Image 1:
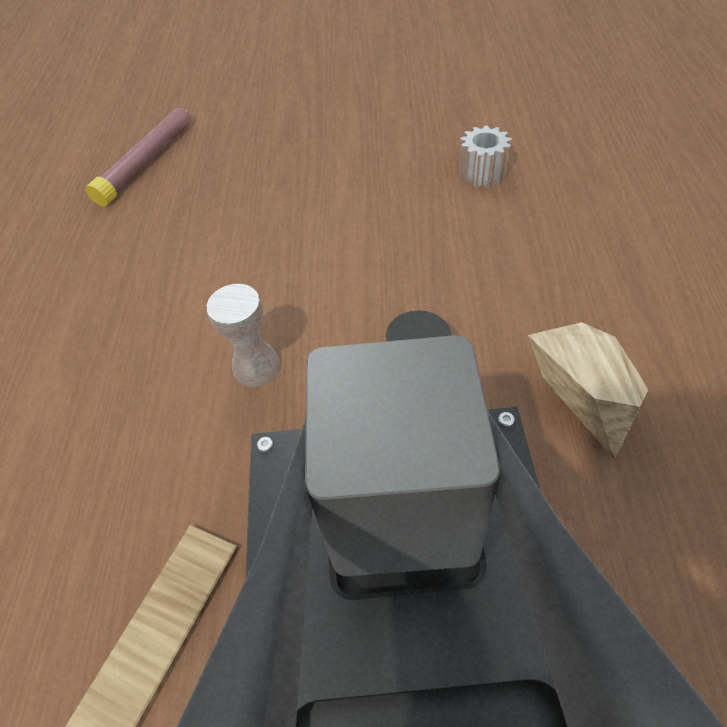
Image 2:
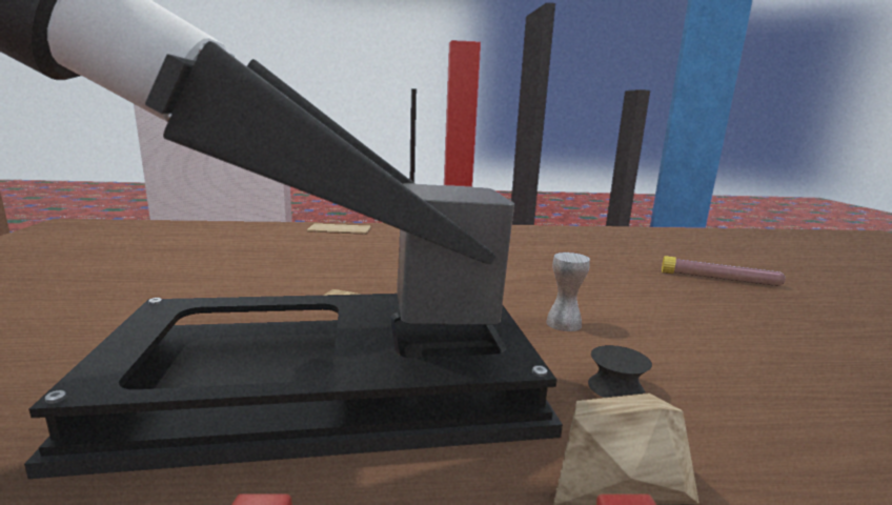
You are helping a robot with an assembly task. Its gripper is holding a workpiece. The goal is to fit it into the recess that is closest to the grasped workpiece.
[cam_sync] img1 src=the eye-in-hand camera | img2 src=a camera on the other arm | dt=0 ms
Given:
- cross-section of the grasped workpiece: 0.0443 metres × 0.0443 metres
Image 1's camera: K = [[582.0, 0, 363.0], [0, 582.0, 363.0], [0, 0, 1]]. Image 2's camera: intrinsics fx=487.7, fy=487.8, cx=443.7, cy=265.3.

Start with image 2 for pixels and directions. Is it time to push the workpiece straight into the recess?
Not yet. Swing the workpiece's top 2° to the left, pivoting on its bottom. Then push it straight in.
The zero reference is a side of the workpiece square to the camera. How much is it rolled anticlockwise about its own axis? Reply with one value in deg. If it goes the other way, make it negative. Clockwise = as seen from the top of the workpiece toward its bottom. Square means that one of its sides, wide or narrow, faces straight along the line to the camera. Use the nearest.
10
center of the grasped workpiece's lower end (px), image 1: (400, 501)
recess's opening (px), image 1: (401, 516)
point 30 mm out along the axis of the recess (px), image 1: (399, 479)
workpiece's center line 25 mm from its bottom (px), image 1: (398, 464)
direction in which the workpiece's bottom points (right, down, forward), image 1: [0.08, 0.61, 0.79]
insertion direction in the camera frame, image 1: [0.07, 0.58, 0.81]
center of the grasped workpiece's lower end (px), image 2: (445, 305)
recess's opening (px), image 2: (444, 331)
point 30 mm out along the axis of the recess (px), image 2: (447, 272)
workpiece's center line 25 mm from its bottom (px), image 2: (449, 254)
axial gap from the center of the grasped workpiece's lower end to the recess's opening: 13.5 mm
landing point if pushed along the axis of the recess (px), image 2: (444, 331)
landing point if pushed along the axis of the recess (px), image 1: (401, 517)
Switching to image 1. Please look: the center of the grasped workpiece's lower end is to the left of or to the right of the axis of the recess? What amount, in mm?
0.0 mm
